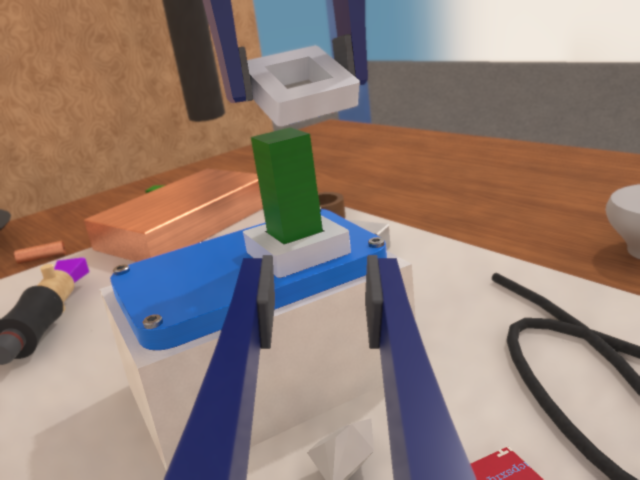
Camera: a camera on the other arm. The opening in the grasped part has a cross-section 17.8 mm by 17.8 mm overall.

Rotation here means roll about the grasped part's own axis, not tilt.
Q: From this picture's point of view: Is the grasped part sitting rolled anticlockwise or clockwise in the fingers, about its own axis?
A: anticlockwise
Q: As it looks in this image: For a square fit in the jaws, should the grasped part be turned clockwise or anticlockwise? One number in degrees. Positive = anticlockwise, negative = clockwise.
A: -11
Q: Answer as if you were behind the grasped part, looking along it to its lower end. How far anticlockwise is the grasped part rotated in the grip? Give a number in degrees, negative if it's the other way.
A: 11
